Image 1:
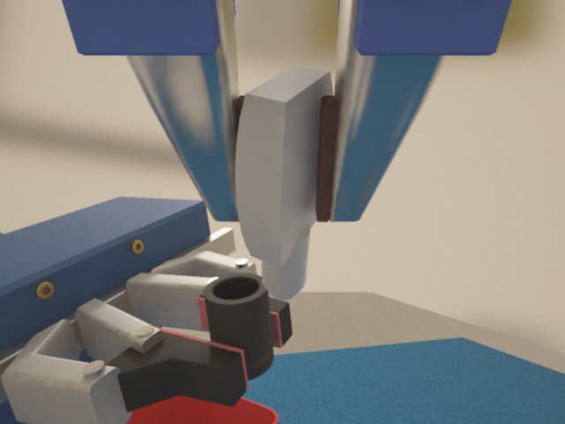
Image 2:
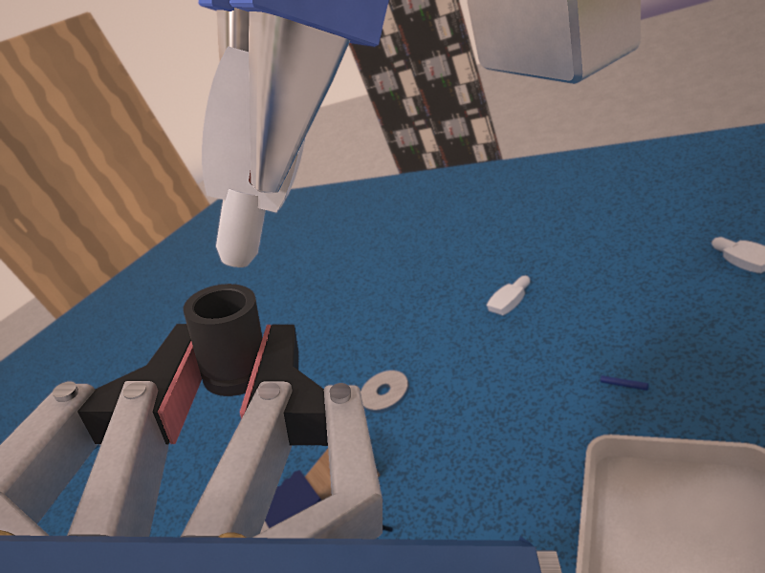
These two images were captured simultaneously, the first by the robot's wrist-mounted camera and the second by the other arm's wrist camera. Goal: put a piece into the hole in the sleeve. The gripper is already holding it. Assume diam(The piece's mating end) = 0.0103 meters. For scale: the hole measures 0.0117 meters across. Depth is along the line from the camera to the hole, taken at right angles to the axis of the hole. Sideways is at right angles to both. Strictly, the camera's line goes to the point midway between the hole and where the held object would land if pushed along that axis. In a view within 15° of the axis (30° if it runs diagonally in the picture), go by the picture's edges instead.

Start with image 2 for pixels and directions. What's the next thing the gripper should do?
Swing the piece's rear end 19° to the left and 8° toward the viewer, pivoting on its tip. Move the piece 5.4 mm to the left and 13.2 mm toward the viewer. Then slide it straight in.

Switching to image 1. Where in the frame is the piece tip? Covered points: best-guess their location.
[283, 289]

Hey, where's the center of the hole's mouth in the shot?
[236, 287]

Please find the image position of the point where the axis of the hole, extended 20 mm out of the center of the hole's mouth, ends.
[227, 213]

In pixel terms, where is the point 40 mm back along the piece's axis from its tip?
[289, 133]

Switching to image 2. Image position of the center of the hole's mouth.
[219, 302]

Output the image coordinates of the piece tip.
[235, 262]

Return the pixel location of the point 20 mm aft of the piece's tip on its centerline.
[247, 185]

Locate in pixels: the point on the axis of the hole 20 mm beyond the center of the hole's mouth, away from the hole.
[202, 225]

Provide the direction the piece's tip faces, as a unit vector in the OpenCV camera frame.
[-0.25, 0.91, 0.33]

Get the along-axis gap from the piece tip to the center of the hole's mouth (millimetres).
2.6 mm

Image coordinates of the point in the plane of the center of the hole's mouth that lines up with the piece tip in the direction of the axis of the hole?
[236, 271]

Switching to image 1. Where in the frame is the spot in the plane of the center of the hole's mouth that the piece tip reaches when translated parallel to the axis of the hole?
[284, 298]

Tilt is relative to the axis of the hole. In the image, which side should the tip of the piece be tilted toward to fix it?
Right
